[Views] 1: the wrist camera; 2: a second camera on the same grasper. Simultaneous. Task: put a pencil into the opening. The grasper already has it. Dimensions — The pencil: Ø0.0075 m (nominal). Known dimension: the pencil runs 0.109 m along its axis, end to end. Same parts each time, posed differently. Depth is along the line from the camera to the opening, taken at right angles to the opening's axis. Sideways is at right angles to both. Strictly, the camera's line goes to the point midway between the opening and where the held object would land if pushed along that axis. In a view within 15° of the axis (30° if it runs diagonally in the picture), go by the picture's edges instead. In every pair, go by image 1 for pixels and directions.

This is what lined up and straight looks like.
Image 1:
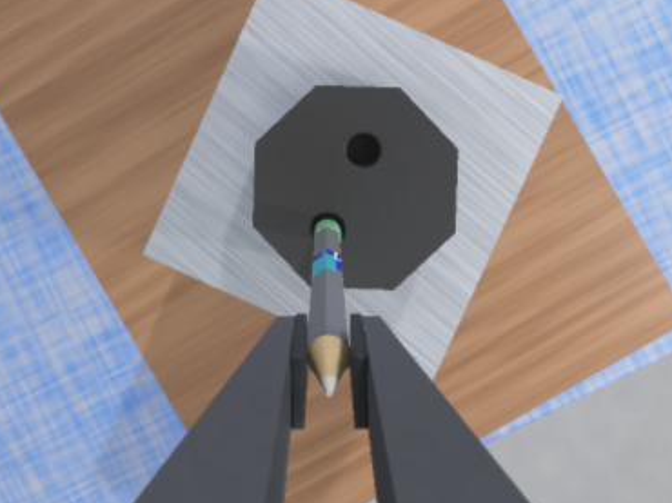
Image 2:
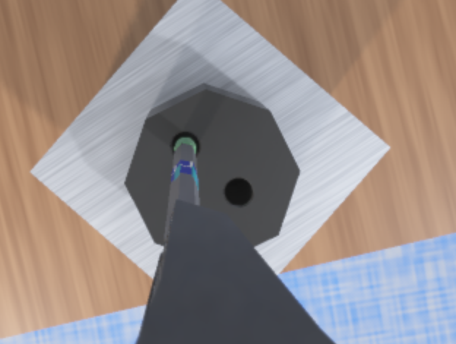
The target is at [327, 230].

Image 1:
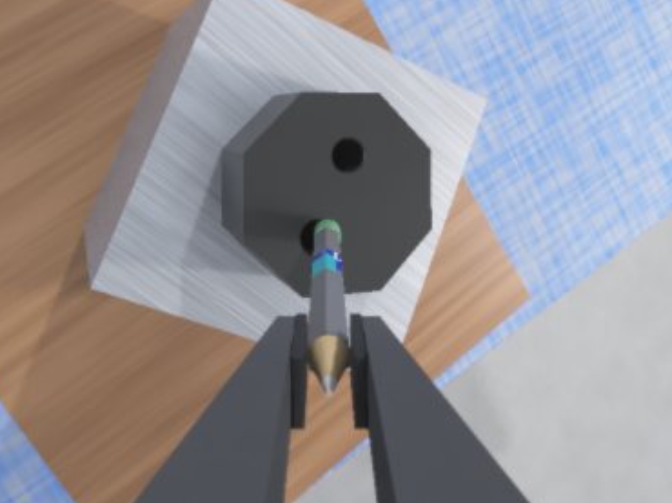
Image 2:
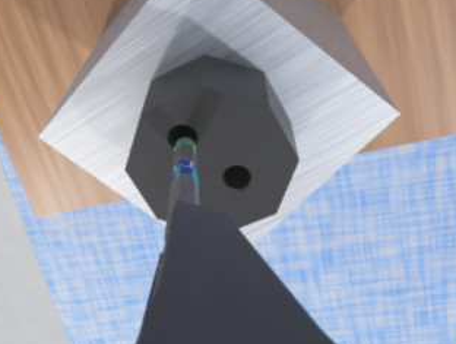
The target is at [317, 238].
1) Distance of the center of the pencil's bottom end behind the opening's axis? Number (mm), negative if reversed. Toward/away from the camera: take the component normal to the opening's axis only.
1.6
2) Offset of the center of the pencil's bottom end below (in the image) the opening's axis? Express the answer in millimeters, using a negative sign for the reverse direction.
-2.9
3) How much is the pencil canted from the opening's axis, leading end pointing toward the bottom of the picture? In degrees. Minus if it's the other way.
-11
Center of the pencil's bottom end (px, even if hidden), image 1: [327, 231]

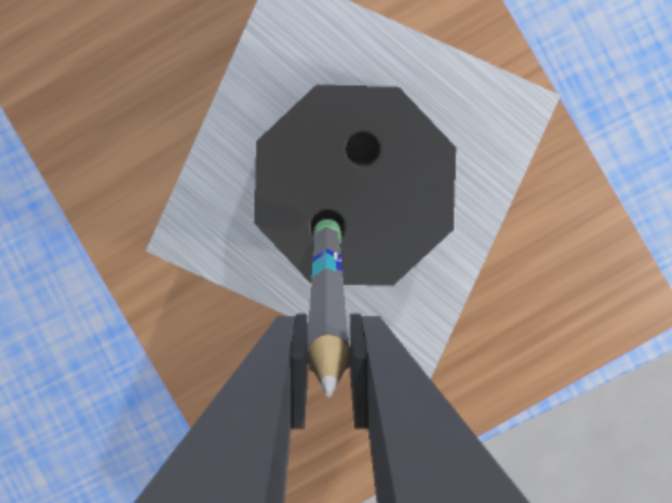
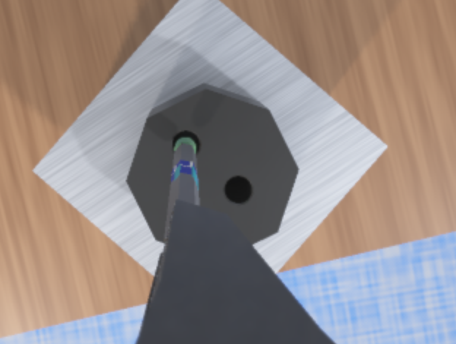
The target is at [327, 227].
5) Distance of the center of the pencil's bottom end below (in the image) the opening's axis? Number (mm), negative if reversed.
0.3
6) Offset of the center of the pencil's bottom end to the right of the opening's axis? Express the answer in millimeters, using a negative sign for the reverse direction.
0.0
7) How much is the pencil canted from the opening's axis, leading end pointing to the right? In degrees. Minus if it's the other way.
0
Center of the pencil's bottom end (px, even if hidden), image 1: [327, 231]

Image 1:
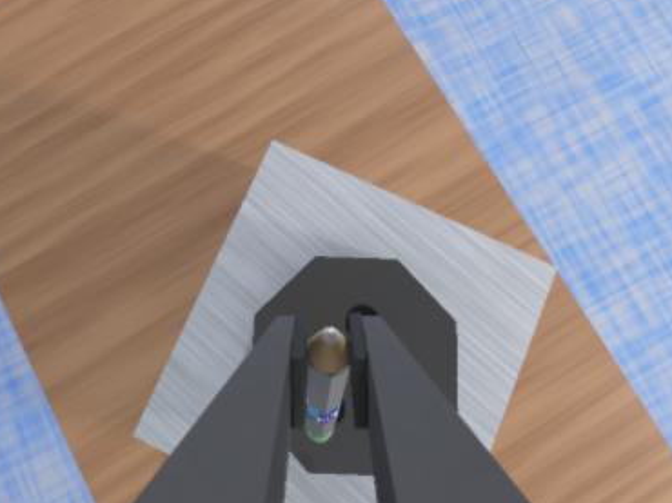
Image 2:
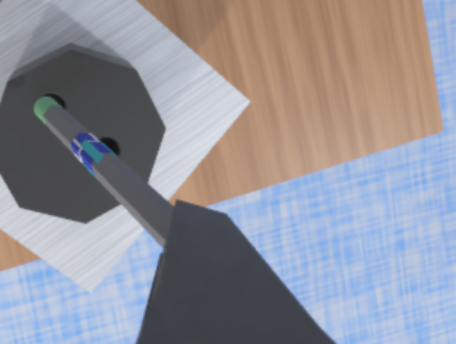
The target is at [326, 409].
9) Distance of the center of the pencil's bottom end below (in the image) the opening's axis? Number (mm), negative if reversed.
2.5
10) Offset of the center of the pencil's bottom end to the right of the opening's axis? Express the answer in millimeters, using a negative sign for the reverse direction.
-2.0
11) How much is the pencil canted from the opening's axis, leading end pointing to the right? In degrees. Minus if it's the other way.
-1
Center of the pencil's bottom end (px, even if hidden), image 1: [319, 427]

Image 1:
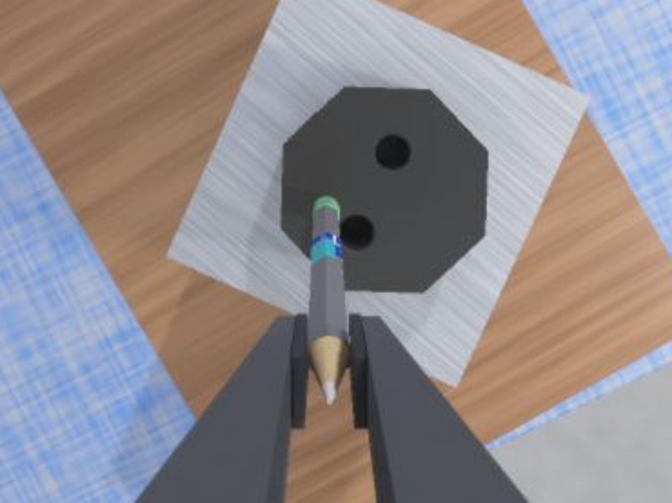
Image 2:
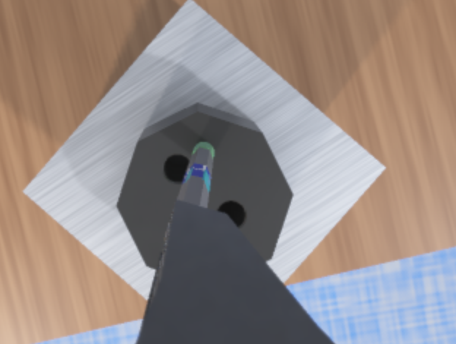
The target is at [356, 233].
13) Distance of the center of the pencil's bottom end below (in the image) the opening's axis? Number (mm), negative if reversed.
-7.3
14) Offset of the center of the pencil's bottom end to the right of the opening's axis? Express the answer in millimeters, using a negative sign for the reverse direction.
-8.7
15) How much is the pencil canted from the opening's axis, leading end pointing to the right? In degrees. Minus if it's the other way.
0
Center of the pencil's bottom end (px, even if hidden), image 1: [326, 208]
